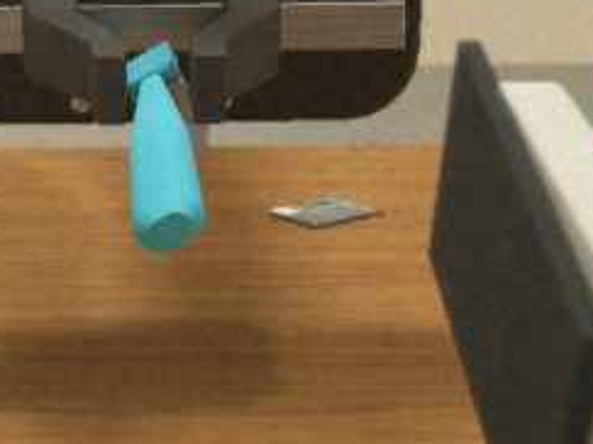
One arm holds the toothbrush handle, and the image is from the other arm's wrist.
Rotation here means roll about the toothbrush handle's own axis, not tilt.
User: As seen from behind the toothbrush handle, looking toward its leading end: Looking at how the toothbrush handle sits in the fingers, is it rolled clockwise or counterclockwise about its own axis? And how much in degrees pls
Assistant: clockwise, 30°

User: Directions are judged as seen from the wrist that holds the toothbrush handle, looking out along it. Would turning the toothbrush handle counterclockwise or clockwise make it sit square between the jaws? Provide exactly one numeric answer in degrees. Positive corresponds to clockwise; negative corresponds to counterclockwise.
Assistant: -30

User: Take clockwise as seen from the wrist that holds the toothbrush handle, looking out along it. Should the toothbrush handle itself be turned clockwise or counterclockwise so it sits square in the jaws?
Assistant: counterclockwise

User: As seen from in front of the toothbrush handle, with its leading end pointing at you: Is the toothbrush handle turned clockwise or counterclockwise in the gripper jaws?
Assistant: counterclockwise
